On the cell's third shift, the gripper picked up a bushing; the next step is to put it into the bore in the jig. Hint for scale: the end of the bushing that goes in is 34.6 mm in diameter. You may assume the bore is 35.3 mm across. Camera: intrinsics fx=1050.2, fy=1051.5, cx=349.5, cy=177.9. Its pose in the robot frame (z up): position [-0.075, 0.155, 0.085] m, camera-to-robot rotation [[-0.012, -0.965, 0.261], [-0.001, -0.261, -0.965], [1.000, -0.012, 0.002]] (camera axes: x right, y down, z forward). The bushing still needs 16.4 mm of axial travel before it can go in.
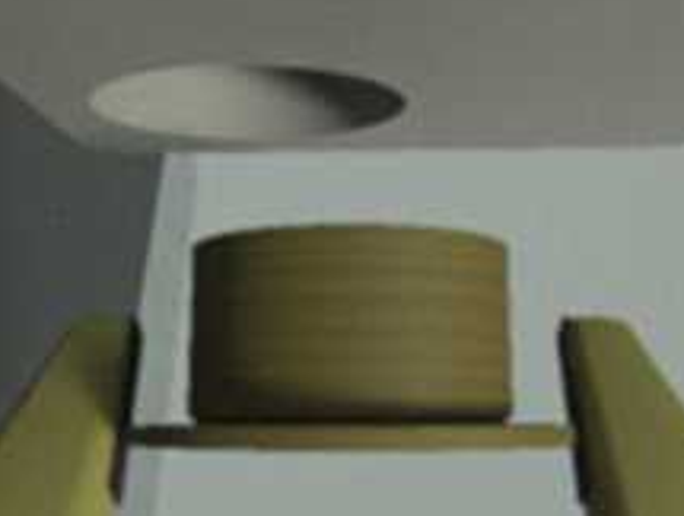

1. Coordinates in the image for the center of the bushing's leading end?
[349, 250]
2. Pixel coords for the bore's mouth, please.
[250, 107]
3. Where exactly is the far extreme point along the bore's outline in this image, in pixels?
[256, 139]
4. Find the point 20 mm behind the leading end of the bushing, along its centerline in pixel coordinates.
[349, 437]
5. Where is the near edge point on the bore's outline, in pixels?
[241, 64]
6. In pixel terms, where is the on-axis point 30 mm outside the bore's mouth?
[249, 377]
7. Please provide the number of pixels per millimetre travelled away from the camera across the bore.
2.1
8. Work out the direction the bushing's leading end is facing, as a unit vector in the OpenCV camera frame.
[0.00, -0.98, 0.22]
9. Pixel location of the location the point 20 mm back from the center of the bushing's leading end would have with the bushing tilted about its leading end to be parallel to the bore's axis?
[352, 437]
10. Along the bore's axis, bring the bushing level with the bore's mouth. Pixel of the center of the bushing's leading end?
[348, 105]
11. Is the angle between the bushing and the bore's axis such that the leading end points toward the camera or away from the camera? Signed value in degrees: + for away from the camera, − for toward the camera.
+3
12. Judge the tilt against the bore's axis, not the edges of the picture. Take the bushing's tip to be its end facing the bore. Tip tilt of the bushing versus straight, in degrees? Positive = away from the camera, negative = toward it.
+3°
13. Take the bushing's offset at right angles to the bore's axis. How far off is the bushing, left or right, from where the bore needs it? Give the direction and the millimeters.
11 mm right
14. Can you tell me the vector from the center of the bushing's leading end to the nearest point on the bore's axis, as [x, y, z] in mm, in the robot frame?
[0.0, -0.2, -11.1]
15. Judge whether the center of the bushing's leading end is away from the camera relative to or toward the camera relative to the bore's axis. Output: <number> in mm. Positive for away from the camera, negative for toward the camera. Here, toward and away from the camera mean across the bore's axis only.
-1
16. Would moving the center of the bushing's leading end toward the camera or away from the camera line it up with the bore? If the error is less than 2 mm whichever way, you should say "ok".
ok
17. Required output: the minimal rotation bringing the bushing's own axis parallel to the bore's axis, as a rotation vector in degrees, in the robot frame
[0, 1, 3]
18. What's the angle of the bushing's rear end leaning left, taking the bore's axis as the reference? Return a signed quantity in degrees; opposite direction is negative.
+1
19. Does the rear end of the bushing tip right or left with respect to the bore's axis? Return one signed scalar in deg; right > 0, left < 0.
-1
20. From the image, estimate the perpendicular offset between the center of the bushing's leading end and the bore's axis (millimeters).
11 mm
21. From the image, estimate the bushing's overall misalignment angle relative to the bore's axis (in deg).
3°
